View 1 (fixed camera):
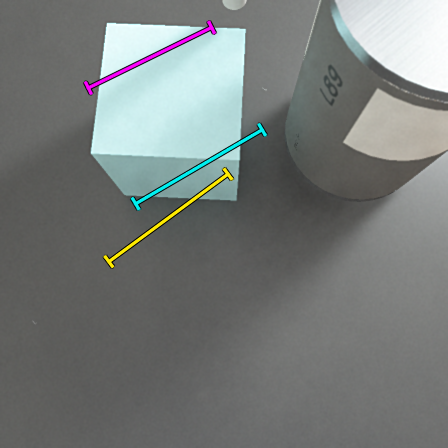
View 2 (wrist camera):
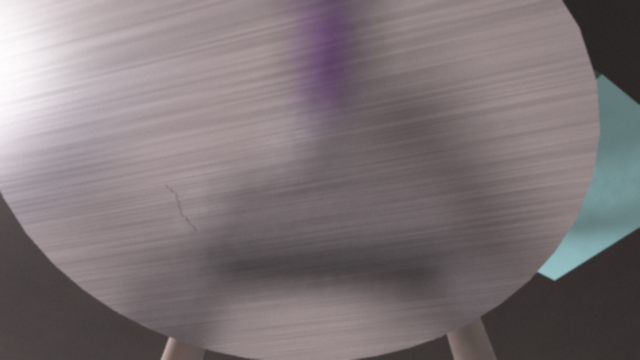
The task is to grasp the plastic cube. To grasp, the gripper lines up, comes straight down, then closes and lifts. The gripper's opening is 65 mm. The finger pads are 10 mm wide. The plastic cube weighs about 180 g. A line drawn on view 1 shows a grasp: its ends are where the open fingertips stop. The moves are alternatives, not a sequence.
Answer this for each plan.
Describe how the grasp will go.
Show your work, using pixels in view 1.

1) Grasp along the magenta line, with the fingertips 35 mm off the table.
Open fingertips: (88, 87) and (211, 27)
Way in: clear.
The fingers overlap it by 23 mm from their tips.
They meet a corner or a slope.
That's too steep for friction to hold.
Answer: It slips out as the fingers close.

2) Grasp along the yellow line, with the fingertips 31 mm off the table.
Open fingertips: (108, 261) and (227, 174)
Way in: a finger hits the plastic cube at (234, 133).
Answer: A finger hits the plastic cube on the way in.
